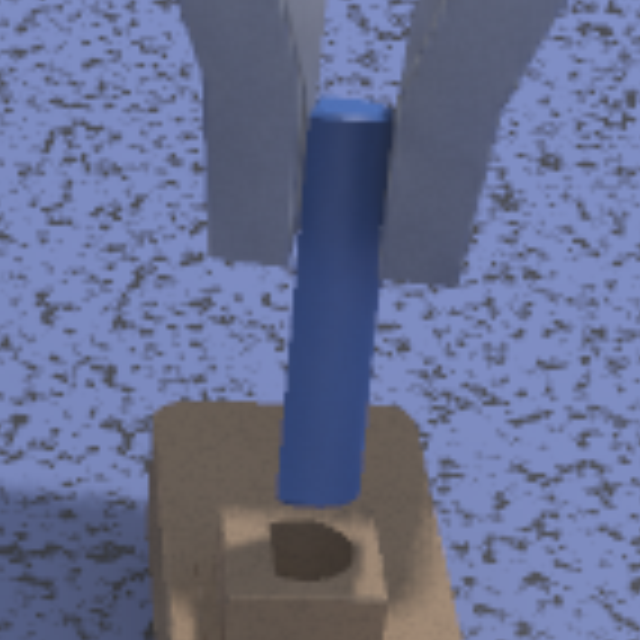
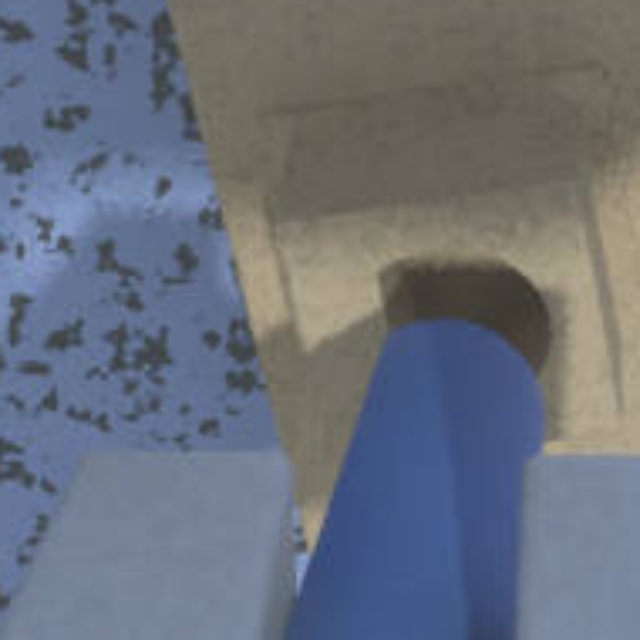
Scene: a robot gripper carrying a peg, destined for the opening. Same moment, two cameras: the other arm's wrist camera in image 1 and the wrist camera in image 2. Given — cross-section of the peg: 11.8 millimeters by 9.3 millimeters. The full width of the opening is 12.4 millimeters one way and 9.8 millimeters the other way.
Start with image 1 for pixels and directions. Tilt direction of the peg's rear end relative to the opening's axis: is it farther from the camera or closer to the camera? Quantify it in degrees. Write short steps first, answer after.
If it were straight, the peg would be seen about 56° from end-on
It's seen about 73° from end-on
Its rear end leans 73 - 56 = 17° farther from the camera, so its tip points closer to the camera
=> Farther, 17°
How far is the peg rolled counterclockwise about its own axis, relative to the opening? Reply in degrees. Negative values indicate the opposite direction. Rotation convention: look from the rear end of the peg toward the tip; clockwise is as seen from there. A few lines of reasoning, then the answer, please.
Across its tip, its midline runs from [273, 490] to [342, 497]
Matched to the opening, that would run from [273, 492] to [342, 495]
So it's rolled about 11° clockwise
=> -11
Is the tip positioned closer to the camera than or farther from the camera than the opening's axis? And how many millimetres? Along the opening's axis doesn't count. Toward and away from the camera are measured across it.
0.0 mm
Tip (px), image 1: [308, 494]
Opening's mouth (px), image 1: [302, 549]
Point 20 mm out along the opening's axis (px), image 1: [317, 405]
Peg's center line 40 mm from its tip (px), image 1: [340, 143]
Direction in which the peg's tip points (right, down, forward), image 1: [-0.07, 0.90, 0.42]
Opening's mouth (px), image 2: [450, 334]
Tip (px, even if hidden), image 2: [443, 416]
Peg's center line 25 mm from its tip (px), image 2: [398, 608]
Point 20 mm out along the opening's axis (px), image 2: [429, 563]
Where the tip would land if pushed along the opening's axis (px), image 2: [450, 334]
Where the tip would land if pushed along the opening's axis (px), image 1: [302, 549]
